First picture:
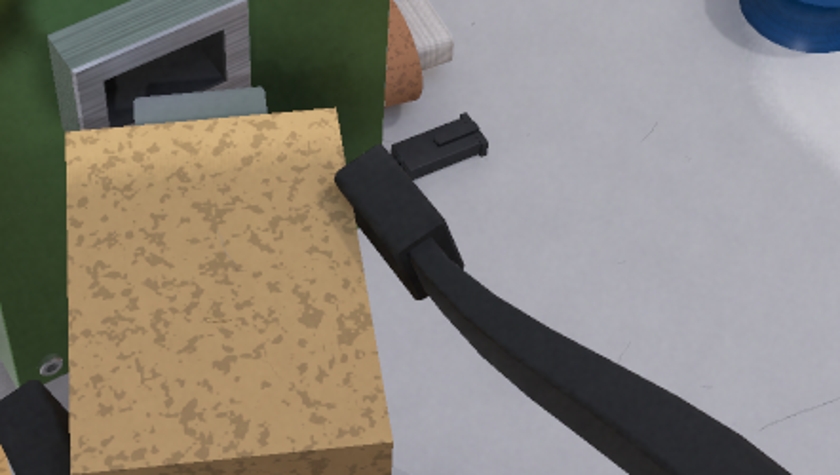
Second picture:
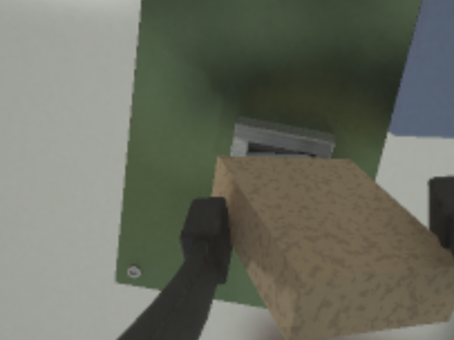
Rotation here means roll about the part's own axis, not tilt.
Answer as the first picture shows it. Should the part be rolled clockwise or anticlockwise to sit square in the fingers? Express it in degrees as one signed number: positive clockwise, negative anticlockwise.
-18.2

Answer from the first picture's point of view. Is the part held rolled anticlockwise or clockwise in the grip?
Clockwise

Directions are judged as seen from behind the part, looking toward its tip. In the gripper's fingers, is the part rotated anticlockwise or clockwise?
Clockwise

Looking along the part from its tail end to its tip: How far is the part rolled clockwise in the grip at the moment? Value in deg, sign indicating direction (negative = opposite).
18.2
